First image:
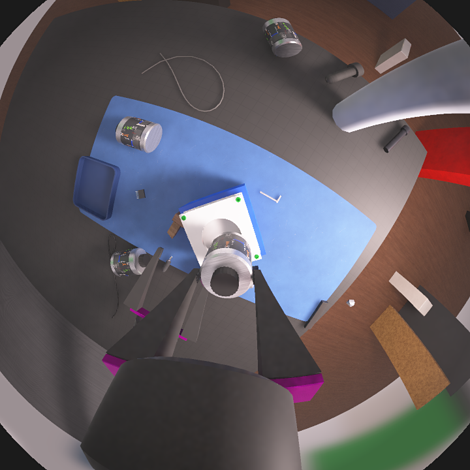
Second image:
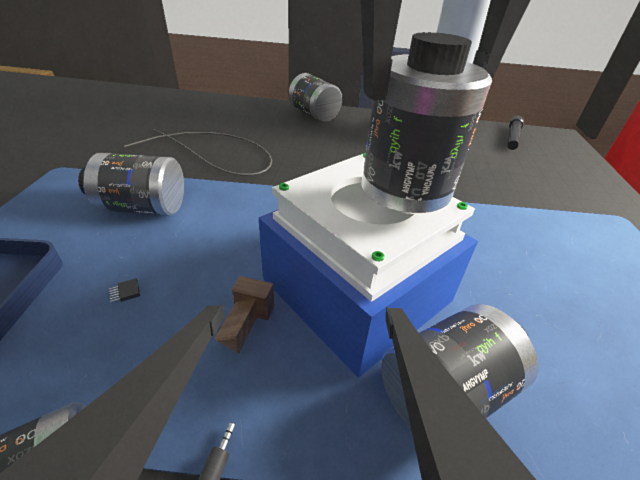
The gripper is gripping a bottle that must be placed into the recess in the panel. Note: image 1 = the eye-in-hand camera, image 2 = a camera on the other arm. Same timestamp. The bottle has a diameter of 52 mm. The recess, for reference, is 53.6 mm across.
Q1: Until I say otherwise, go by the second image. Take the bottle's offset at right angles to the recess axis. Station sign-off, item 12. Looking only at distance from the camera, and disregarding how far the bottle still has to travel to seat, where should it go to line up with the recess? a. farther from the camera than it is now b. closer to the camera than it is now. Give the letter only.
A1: a

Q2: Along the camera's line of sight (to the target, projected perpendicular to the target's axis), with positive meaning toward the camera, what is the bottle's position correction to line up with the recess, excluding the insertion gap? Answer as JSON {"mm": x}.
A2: {"mm": -2.9}

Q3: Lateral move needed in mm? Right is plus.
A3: -17.2 mm

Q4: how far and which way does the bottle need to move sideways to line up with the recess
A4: 17.2 mm left
